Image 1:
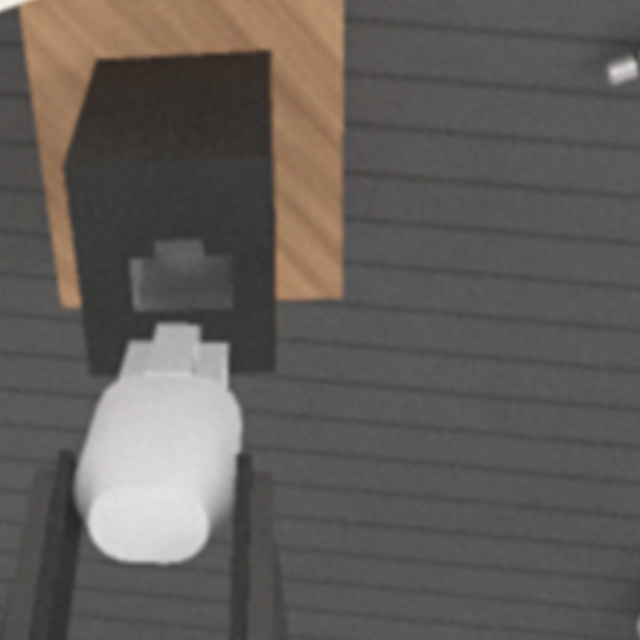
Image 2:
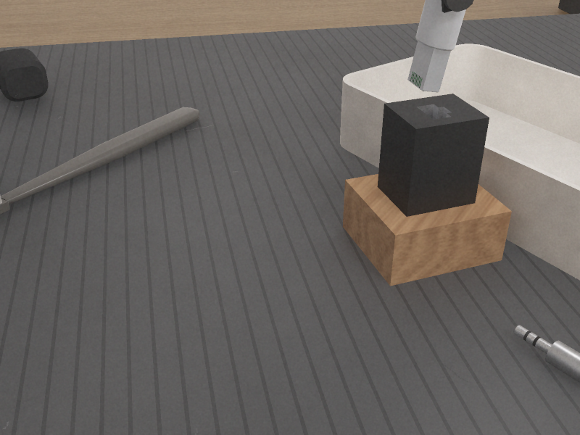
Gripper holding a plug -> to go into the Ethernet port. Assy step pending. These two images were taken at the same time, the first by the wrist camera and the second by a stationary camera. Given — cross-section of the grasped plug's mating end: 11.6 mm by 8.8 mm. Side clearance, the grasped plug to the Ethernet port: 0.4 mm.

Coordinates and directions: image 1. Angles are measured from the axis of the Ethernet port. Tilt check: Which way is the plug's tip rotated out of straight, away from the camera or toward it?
The tip is rotated 10° away from the camera.
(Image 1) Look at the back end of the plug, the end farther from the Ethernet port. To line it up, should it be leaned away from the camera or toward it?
Away
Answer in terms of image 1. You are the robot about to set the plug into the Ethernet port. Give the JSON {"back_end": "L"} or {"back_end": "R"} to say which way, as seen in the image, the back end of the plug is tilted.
{"back_end": "L"}
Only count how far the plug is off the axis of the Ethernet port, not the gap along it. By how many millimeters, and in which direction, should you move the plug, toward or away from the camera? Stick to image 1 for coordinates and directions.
6 mm toward the camera
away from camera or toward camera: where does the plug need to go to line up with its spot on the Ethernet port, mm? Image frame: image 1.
toward camera, 6 mm
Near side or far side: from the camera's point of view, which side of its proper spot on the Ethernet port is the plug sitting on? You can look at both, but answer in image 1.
Far side
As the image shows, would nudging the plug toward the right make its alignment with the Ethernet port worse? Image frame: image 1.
Yes
